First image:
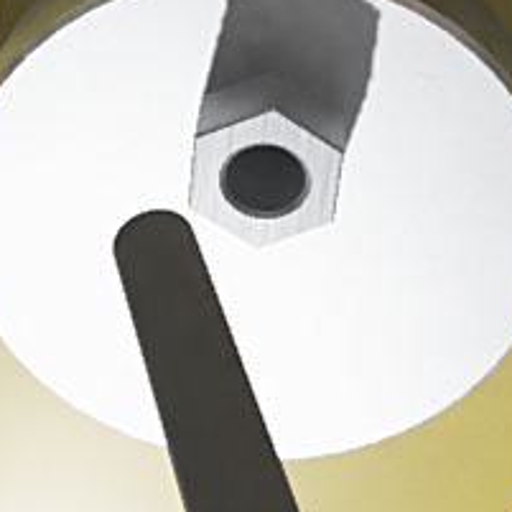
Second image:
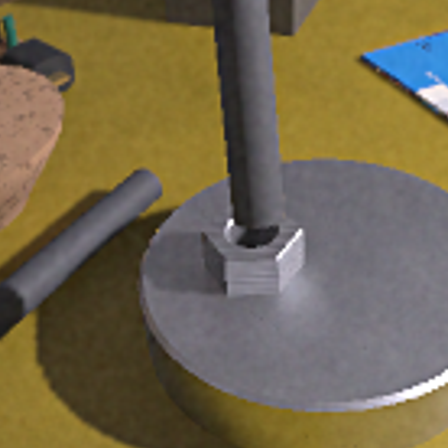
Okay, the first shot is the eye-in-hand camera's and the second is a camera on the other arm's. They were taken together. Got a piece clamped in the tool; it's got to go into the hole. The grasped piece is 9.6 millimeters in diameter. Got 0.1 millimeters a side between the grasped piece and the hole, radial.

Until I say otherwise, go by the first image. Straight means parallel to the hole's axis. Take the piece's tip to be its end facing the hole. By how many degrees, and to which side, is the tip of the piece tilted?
16° to the left
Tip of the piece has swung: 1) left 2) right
1
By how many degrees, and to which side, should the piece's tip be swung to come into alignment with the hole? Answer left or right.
16 degrees, right
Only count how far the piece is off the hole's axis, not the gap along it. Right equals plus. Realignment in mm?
11.6 mm
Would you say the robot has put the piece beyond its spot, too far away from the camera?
Yes
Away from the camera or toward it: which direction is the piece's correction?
Toward the camera.
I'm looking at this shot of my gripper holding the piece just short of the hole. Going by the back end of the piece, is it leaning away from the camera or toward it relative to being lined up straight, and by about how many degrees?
Toward the camera, 4°
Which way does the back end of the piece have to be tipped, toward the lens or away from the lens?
Away from the lens
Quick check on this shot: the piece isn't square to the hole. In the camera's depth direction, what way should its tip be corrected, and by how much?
Toward the camera, 4°
